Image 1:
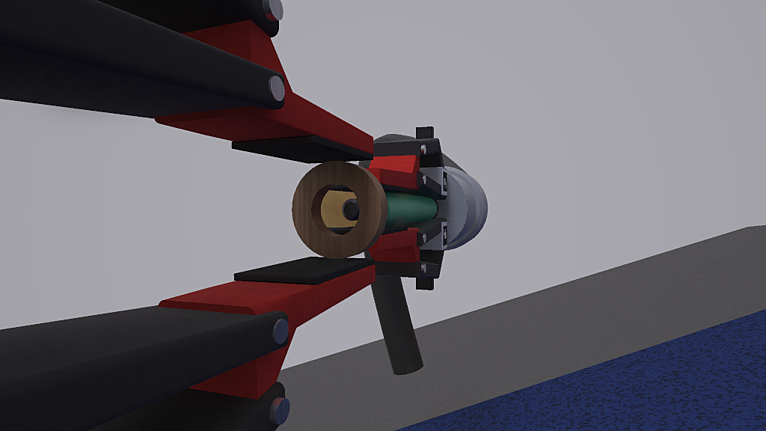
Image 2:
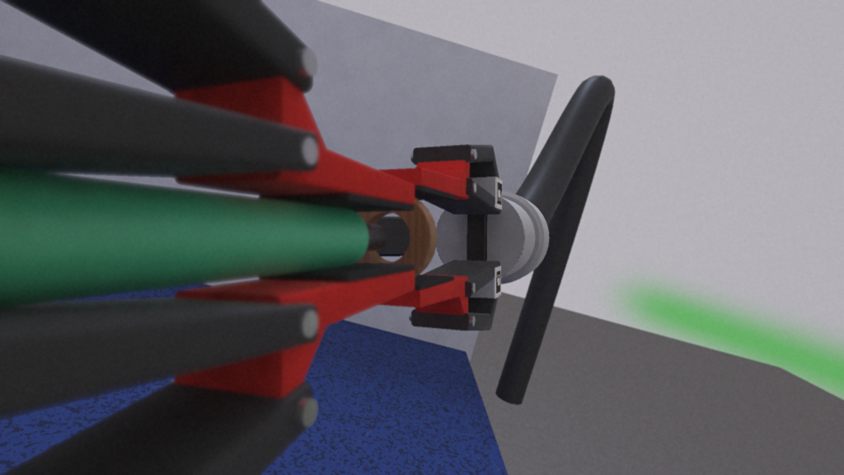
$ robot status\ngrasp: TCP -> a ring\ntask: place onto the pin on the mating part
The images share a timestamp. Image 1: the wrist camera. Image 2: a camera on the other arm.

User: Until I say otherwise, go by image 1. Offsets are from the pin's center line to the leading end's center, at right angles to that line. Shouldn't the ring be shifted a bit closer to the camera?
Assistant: No
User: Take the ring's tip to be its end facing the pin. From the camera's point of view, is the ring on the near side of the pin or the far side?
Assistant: The near side.
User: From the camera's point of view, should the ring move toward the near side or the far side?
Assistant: Toward the far side.
